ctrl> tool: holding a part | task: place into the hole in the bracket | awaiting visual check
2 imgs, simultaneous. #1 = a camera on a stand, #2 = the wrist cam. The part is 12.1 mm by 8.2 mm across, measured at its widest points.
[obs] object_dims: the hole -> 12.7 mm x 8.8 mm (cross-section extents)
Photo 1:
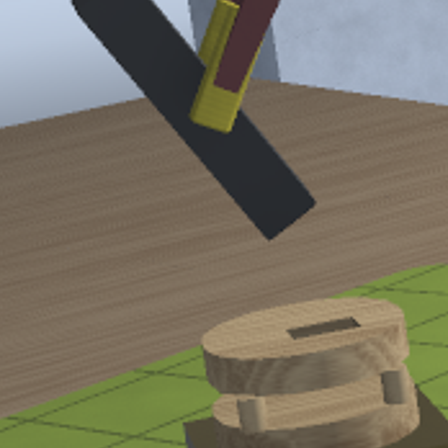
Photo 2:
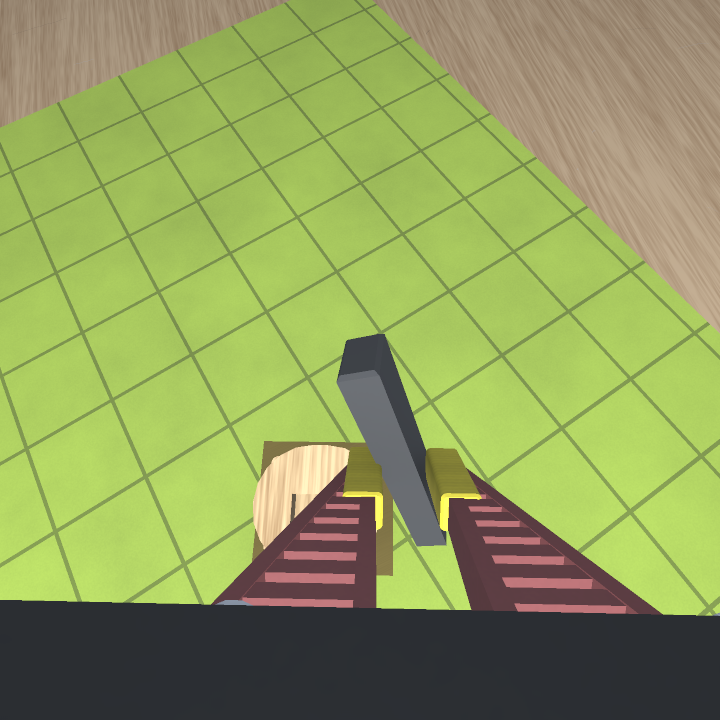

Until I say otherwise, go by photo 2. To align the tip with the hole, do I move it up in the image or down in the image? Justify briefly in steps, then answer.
Tip at (431, 525), hole at (304, 514)
Gap along the axis ≈ 14.4 mm
Pushed straight in, it lands at (426, 523)
Its miss has a component of 9.0 px down in the image
Scale that way ≈ 3.4 px/mm
Offset = 9.0 / 3.4 = 2.6 mm
=> up
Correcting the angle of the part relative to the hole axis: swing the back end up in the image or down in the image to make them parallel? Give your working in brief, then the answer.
Tip at (431, 525)
50 mm back along its center line: (381, 405)
If it were straight, that would be at (466, 537)
The difference has a component of 135.6 px up in the image
At about 5.47 px/mm, that's 135.6 / 5.47 = 24.8 mm
Its back end leans asin(24.8 / 50) = 30° that way, so its tip points down in the image
=> down
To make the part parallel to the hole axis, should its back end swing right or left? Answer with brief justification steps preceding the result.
Tip at (431, 525)
50 mm back along its center line: (381, 405)
If it were straight, that would be at (466, 537)
The difference has a component of 74.2 px left
At about 5.34 px/mm, that's 74.2 / 5.34 = 13.9 mm
Its back end leans asin(13.9 / 50) = 16° that way, so its tip points right
=> right
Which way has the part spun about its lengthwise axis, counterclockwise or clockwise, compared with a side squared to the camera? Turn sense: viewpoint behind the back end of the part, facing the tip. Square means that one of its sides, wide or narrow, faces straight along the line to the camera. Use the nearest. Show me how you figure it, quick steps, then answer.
Across its tip, its midline runs from (420, 526) to (443, 525)
Square to the camera, that would run from (421, 530) to (442, 521)
So it's rolled about 21° clockwise
=> clockwise
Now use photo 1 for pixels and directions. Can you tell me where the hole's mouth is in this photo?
(323, 328)
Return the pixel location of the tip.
(289, 215)
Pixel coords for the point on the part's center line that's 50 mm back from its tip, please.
(142, 39)
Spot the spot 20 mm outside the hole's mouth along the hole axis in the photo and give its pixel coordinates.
(307, 221)
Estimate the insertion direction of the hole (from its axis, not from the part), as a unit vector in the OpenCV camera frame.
[0.15, 0.99, 0.07]
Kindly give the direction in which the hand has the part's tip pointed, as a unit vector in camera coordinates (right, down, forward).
[0.54, 0.72, 0.43]
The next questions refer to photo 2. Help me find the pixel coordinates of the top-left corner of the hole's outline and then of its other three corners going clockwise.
(292, 493), (319, 494), (316, 536), (289, 536)
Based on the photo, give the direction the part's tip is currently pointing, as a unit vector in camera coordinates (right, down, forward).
[0.30, 0.74, 0.60]
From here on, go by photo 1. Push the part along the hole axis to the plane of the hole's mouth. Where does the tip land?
(299, 286)
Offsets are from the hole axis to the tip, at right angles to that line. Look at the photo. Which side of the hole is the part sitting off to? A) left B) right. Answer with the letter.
A
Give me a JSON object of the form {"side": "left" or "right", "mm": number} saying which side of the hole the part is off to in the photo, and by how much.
{"side": "left", "mm": 3.2}
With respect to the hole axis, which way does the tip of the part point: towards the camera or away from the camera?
away
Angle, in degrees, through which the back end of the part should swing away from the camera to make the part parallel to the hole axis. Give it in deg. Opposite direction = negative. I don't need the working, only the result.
23
